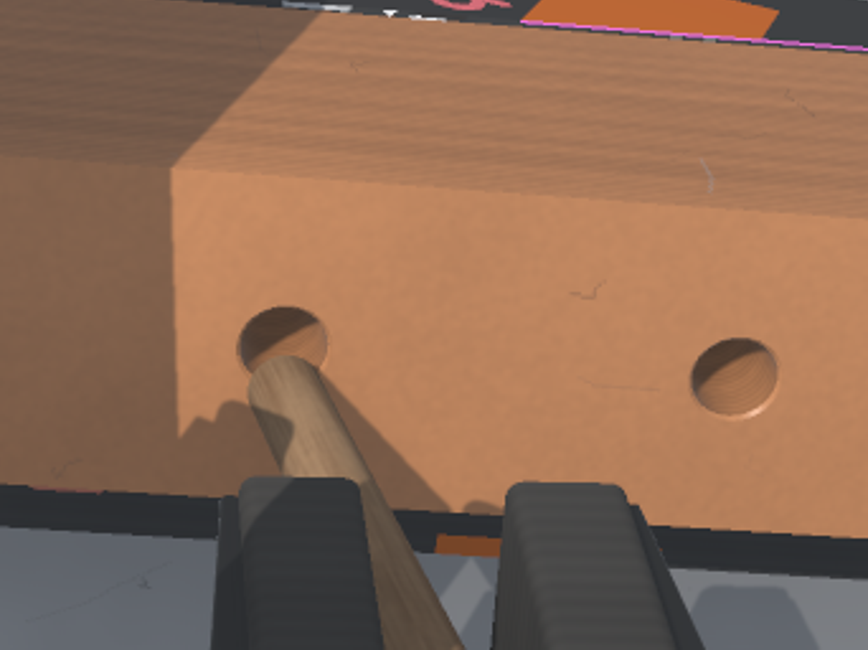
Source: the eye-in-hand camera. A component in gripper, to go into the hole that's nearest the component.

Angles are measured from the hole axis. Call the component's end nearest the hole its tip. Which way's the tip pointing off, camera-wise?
Away from the camera.
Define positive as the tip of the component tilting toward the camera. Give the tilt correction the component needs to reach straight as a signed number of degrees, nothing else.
5
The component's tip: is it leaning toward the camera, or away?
away
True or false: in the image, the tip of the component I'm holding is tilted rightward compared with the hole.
False
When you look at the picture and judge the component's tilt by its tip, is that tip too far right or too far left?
The tip is too far left.
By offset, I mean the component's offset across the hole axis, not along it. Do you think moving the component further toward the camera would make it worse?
No
